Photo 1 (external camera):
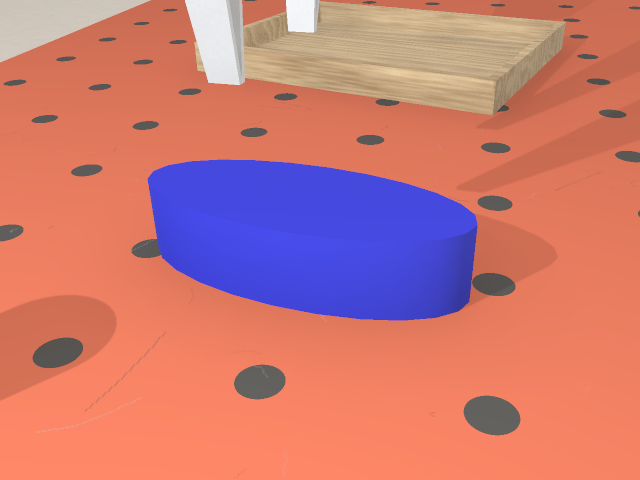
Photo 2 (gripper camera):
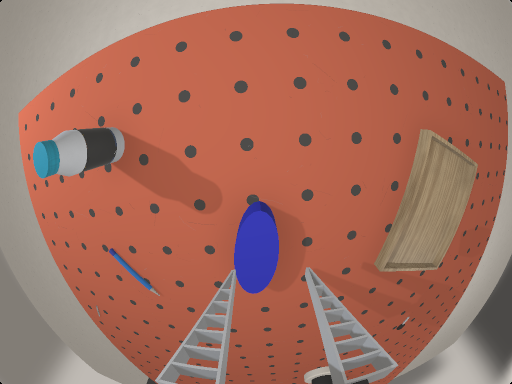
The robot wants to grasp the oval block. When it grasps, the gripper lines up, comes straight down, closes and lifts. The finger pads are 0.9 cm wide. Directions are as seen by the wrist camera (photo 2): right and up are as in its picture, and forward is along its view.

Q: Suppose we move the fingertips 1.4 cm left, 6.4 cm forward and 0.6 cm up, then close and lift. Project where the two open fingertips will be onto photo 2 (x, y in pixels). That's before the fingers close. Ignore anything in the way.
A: (228, 246) and (280, 246)

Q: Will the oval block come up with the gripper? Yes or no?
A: Yes
